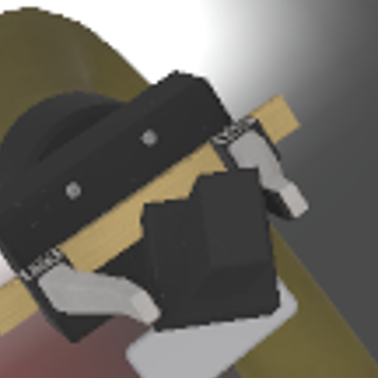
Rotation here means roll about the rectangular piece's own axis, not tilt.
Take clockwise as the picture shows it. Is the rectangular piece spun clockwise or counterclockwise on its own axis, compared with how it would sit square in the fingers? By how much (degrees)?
clockwise, 28 degrees

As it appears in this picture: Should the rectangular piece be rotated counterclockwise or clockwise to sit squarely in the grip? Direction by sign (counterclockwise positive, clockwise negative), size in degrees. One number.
+28

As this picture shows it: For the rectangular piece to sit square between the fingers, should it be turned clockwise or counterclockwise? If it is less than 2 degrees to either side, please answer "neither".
counterclockwise
